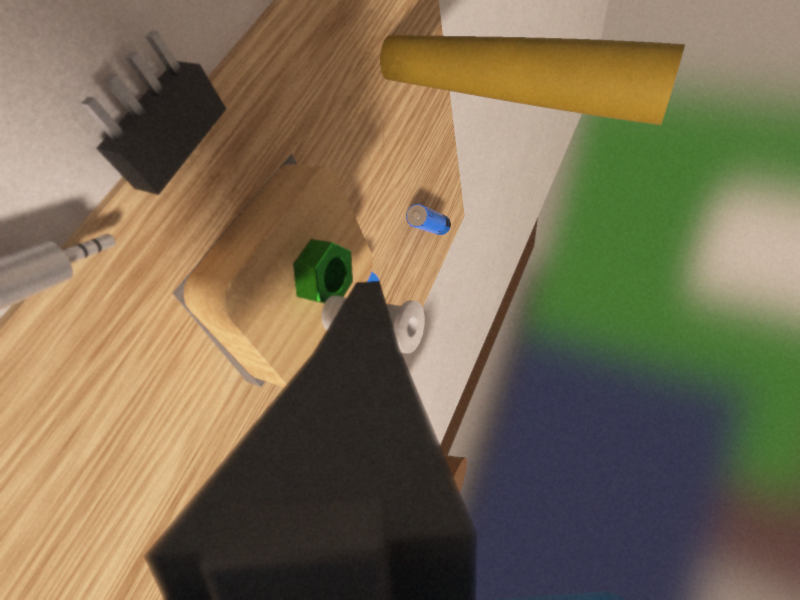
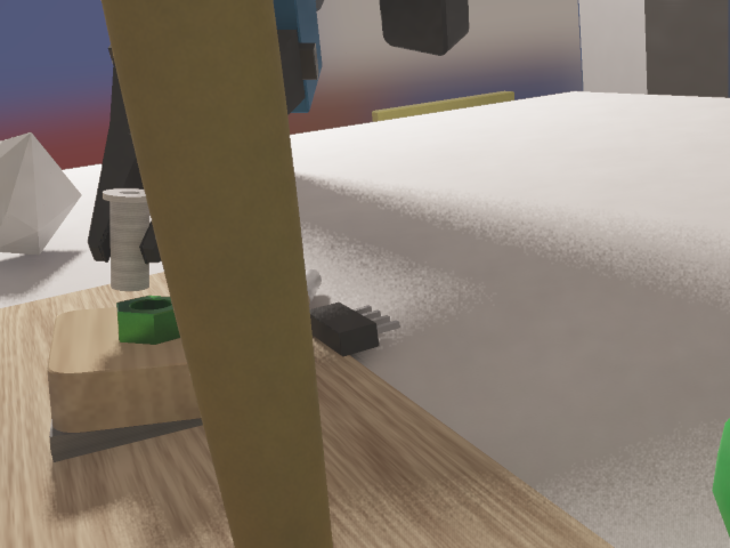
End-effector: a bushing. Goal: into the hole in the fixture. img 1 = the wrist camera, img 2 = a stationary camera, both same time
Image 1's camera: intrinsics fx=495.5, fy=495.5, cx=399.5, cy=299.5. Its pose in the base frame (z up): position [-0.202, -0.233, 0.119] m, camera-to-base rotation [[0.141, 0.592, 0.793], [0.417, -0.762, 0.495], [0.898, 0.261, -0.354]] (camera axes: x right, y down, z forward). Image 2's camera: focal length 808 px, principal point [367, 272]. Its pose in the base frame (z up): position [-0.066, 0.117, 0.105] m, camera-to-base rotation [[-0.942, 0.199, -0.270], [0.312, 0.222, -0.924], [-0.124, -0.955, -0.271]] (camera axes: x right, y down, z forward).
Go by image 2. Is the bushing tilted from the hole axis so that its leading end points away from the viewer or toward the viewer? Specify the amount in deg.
away, 1 degree
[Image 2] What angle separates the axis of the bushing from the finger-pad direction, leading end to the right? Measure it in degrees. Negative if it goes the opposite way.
-3
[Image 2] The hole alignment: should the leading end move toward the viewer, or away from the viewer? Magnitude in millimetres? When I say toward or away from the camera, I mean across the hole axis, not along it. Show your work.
Image 2: leading end at [130, 286], hole at [150, 304]
Image 1: leading end at [332, 313], hole at [335, 275]
Let g be the gap along the axis, d the offset away from image 2's camera, and s the offset to the right in image 2
s ≈ -6.2 mm
In image 2 it looks 6.4 mm out along the axis: 0.97 g + 0.26 d = 6.4
In image 1 it looks 13.4 mm across the axis (down is positive): 0.79 d - 0.61 s = 13.4
Solving: g = 3.3 mm, d = 12.2 mm
Final answer: toward, 12.2 mm
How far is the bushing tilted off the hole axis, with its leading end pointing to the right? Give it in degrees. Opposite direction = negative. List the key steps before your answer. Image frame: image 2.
Leading end at [130, 286]
30 mm back along its center line: [129, 198]
If it were straight, that would be at [124, 198]
The difference has a component of 5.2 px to the right
At about 3.16 px/mm, that's 5.2 / 3.16 = 1.6 mm
Its back end leans asin(1.6 / 30) = 3° that way, so its leading end points to the left
Final answer: -3
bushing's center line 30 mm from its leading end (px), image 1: [406, 326]
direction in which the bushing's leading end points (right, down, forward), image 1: [-0.86, -0.12, 0.49]
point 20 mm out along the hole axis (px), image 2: [147, 244]
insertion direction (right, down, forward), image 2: [-0.01, 0.97, 0.23]
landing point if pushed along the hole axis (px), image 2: [130, 296]
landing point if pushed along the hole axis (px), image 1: [325, 311]
